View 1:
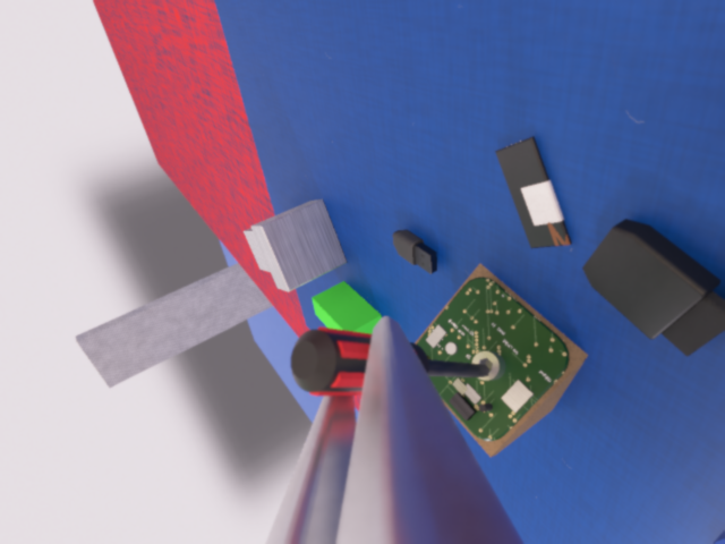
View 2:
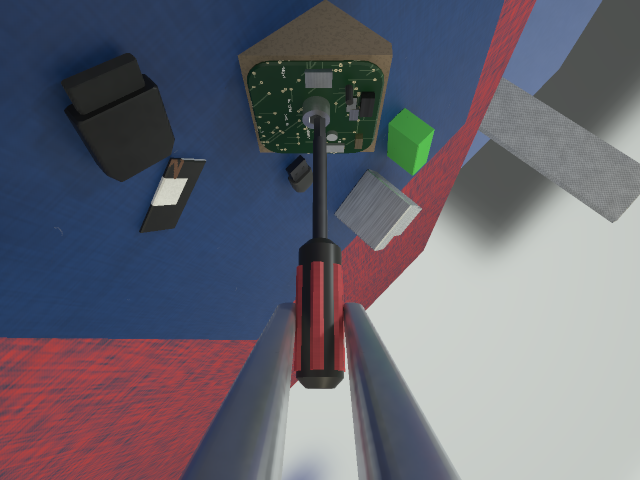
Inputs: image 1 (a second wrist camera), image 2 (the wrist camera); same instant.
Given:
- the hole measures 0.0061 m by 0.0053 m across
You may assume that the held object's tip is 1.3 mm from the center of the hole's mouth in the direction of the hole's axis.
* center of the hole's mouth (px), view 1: (485, 365)
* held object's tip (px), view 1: (484, 371)
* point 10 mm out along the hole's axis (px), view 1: (475, 365)
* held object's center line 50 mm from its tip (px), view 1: (419, 367)
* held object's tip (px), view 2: (319, 120)
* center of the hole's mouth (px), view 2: (316, 120)
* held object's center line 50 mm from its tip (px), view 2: (319, 232)
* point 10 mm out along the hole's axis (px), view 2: (316, 139)
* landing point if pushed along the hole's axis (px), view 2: (319, 117)
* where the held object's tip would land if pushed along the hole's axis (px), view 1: (485, 371)
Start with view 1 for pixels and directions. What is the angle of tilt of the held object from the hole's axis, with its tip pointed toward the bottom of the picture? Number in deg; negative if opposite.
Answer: +2
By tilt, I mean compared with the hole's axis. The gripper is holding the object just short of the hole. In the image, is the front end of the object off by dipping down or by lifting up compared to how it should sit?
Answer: down
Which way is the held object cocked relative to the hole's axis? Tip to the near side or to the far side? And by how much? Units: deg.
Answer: near side, 2°
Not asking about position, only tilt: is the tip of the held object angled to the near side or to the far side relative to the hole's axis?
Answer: near side
